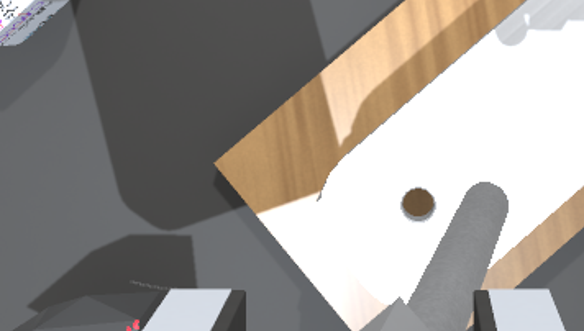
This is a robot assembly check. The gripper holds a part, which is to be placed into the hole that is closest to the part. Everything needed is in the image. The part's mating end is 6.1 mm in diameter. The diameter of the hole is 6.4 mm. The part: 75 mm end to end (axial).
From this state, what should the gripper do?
Swing the part's back end 13° right and 7° up in the image, pivoting on its tip. Move the part 8.2 mm left and 13.2 mm down in the image. Then guide it straight in.
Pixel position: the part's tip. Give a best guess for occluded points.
[486, 203]
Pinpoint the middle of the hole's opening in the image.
[418, 205]
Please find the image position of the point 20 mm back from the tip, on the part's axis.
[459, 263]
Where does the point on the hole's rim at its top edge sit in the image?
[418, 188]
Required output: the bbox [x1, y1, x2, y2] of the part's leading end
[467, 183, 506, 223]
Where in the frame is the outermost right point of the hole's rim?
[434, 205]
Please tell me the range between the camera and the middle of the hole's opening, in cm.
18.8 cm
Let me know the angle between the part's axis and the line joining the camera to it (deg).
21
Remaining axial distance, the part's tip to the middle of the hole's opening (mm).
Unclear when looking along the axis: probably 57 to 76 mm. A look from the side would settle it.
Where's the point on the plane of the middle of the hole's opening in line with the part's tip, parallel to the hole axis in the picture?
[459, 137]
